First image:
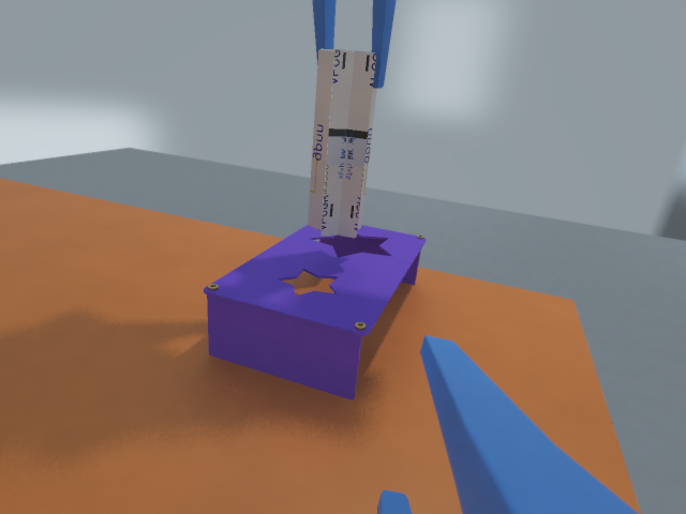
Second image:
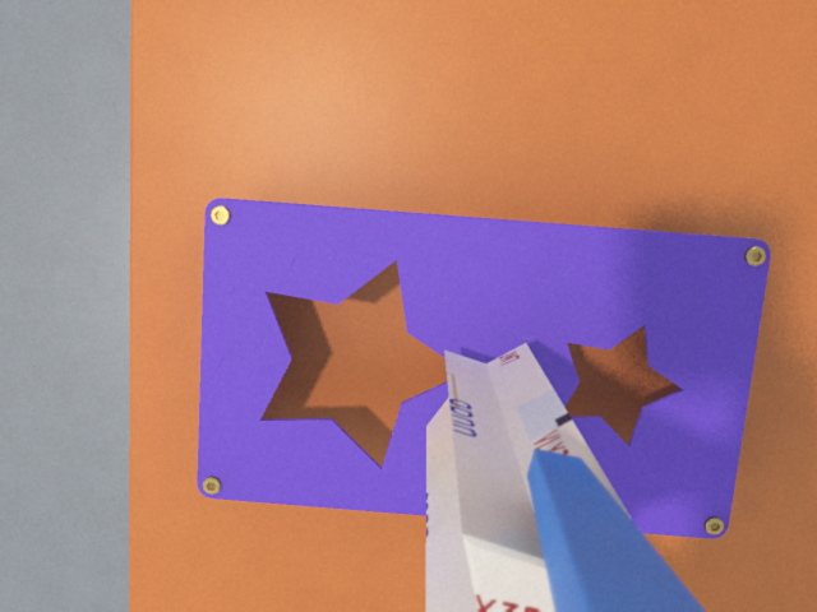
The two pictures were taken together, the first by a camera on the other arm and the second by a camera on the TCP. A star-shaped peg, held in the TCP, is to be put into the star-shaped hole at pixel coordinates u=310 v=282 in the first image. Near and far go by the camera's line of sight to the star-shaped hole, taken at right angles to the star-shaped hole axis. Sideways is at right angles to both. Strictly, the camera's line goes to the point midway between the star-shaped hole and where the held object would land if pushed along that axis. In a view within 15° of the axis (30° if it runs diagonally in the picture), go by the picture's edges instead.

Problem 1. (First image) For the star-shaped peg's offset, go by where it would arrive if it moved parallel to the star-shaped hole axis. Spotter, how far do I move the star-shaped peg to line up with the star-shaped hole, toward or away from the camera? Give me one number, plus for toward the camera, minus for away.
+42 mm

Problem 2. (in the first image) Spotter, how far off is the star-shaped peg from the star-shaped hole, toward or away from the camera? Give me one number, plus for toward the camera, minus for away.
-42 mm

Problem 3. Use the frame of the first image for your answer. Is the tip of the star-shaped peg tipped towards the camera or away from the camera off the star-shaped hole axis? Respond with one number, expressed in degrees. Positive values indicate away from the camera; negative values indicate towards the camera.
0

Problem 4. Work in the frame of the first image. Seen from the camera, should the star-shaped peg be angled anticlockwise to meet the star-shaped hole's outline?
Yes

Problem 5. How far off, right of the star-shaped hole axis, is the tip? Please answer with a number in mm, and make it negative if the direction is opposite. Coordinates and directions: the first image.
14

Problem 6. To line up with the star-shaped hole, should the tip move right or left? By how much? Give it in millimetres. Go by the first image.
14 mm left
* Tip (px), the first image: (335, 230)
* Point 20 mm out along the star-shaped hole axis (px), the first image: (312, 253)
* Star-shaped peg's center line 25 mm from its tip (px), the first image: (338, 196)
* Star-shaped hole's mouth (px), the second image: (616, 385)
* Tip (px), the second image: (489, 399)
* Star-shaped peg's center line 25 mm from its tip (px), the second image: (497, 427)
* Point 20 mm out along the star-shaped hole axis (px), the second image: (633, 403)
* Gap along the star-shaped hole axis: 23 mm
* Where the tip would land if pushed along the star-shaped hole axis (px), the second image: (483, 379)
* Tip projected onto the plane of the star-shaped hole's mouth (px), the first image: (333, 259)
